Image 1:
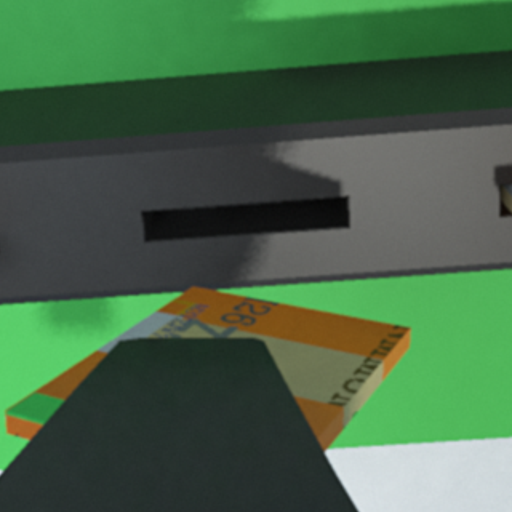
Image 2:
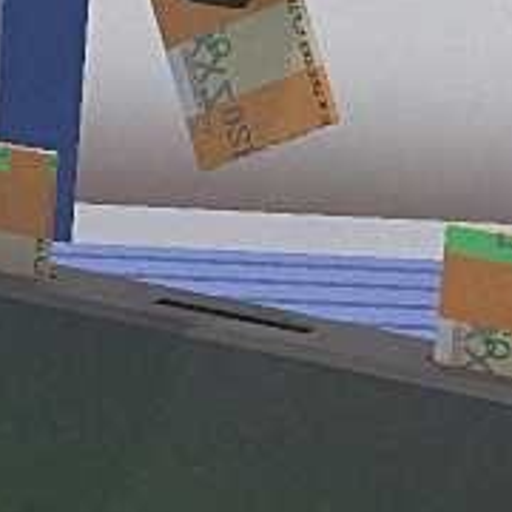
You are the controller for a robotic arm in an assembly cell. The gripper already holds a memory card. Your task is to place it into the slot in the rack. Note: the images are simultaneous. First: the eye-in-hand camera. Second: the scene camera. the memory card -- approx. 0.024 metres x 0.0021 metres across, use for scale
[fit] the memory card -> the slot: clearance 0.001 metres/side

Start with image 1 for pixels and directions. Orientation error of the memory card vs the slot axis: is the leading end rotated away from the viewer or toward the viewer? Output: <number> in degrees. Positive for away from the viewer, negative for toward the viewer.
4
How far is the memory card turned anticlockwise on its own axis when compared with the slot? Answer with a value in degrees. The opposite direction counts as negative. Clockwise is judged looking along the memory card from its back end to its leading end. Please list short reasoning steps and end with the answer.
Across its leading end, its midline runs from (194, 294) to (410, 336)
Matched to the slot, that would run from (194, 303) to (411, 327)
So it's rolled about 5° clockwise
Final answer: -5
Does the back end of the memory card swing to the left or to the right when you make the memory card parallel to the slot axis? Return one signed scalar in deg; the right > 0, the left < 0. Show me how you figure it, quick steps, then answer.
Leading end at (297, 314)
10 mm back along its center line: (255, 350)
If it were straight, that would be at (303, 358)
The difference has a component of 46.8 px to the left
At about 10.71 px/mm, that's 46.8 / 10.71 = 4.4 mm
Its back end leans asin(4.4 / 10) = 26° that way, so its leading end points to the right
Final answer: 26
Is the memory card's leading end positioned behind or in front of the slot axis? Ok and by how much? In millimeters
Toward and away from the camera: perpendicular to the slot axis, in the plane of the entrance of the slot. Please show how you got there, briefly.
Image 1: leading end at (297, 314), slot at (245, 219)
Image 2: leading end at (269, 147), slot at (232, 315)
Let g be the gap along the axis, d the offset away from image 1's camera, and s the offset to the right in image 1
s ≈ 4.9 mm
In image 1 it looks 9.9 mm out along the axis: 0.31 g + 0.95 d - 0.06 s = 9.9
In image 2 it looks 24.3 mm out along the axis: 0.98 g - 0.19 d - 0.1 s = 24.3
Solving: g = 25.7 mm, d = 2.3 mm
Final answer: 2.3 mm behind
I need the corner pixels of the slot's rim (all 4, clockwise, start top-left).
(142, 211), (347, 196), (349, 227), (145, 242)
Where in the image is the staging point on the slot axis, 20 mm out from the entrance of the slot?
(247, 277)
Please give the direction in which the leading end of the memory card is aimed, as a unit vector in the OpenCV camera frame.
[0.45, -0.28, 0.85]
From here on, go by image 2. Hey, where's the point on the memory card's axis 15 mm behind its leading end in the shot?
(240, 48)
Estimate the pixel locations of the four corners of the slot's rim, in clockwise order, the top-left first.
(149, 301), (163, 297), (316, 329), (303, 333)
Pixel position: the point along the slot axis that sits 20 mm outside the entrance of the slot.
(243, 181)
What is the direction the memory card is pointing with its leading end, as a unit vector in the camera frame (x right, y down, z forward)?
[0.27, 0.95, -0.13]
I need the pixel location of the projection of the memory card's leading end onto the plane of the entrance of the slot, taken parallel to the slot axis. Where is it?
(254, 323)
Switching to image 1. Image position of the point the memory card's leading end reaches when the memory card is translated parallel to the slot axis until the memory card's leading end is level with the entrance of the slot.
(285, 232)
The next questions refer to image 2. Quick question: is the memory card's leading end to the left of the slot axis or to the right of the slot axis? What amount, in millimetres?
3.3 mm right
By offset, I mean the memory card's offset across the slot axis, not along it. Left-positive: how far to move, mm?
3.3 mm
